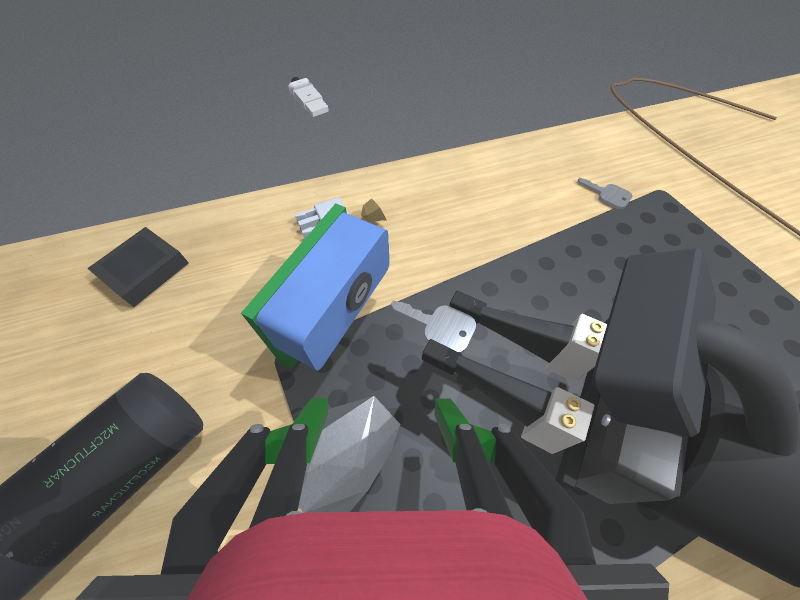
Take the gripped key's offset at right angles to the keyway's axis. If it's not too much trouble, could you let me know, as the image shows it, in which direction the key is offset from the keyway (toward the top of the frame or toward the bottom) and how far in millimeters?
Toward the top of the frame, 2.4 mm

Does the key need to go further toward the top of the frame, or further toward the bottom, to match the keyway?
Further toward the bottom

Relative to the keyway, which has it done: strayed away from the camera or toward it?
toward
